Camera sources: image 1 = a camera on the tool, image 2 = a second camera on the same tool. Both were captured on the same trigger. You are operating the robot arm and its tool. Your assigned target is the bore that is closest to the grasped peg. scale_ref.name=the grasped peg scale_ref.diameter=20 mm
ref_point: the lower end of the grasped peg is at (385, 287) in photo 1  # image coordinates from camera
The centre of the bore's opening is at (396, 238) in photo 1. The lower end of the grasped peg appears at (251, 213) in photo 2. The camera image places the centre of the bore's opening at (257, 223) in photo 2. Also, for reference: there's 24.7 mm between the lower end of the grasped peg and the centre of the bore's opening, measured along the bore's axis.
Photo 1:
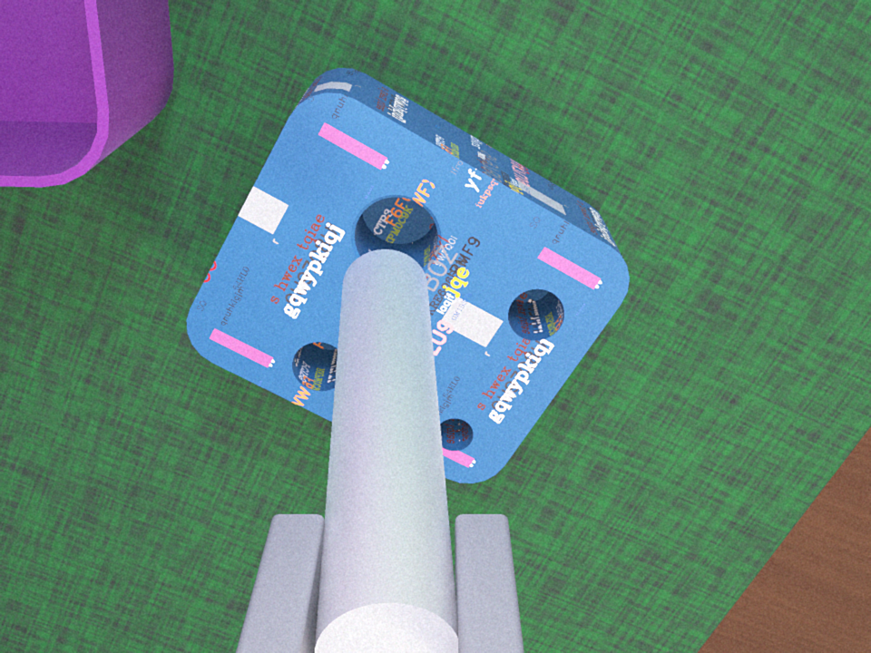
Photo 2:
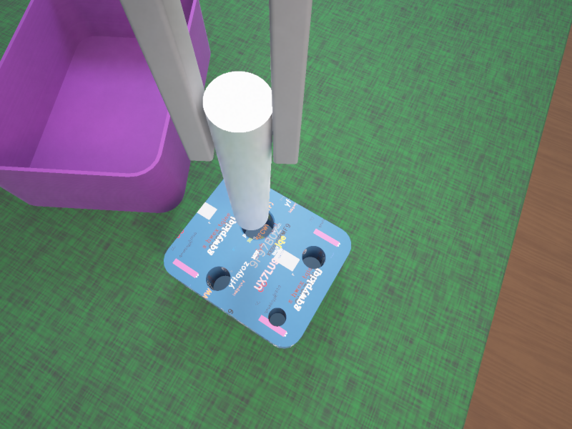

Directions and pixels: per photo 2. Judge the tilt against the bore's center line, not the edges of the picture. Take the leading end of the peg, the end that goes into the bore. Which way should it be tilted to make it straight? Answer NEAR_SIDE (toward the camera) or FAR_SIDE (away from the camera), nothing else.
NEAR_SIDE
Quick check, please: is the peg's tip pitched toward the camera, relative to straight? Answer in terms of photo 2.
No
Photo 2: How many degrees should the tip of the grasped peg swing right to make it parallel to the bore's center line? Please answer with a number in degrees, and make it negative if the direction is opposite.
+1
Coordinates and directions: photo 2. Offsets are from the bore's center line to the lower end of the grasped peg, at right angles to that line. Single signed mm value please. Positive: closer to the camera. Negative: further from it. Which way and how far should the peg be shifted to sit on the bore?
-3.2
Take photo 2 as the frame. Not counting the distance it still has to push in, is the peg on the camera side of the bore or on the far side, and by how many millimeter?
On the camera side, 3.2 mm.
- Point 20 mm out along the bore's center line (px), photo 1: (392, 266)
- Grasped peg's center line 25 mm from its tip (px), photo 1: (385, 342)
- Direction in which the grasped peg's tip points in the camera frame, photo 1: [-0.05, -0.50, 0.87]
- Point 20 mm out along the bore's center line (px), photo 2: (255, 211)
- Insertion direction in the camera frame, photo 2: [-0.02, 0.38, 0.92]
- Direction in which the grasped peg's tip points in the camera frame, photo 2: [-0.06, 0.29, 0.95]
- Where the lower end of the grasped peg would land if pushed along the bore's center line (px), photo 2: (254, 228)
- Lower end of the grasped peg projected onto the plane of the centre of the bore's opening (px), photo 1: (389, 251)
